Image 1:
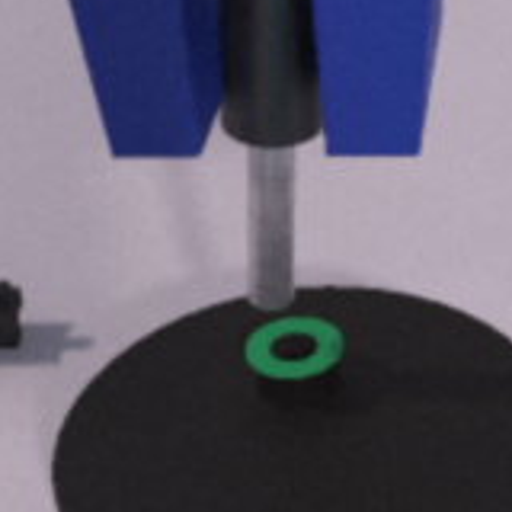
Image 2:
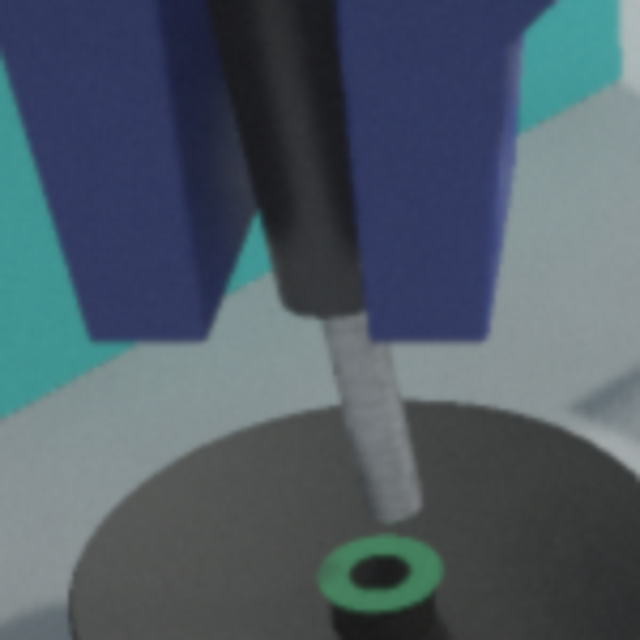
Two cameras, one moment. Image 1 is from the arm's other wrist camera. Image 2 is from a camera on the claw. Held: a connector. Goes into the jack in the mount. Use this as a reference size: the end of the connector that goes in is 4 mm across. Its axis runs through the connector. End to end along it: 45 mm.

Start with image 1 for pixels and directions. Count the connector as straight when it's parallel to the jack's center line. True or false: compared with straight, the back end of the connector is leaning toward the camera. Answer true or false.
true
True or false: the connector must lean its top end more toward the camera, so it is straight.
False
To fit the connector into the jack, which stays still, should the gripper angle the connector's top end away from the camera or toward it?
Angle the top end 1.6 degrees away from the camera.
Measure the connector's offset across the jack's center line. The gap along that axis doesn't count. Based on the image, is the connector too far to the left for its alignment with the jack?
Yes
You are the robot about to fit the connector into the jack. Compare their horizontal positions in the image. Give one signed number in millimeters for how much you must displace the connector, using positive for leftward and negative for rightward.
-1.5 mm
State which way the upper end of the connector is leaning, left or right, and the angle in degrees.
Right, 6.0 degrees
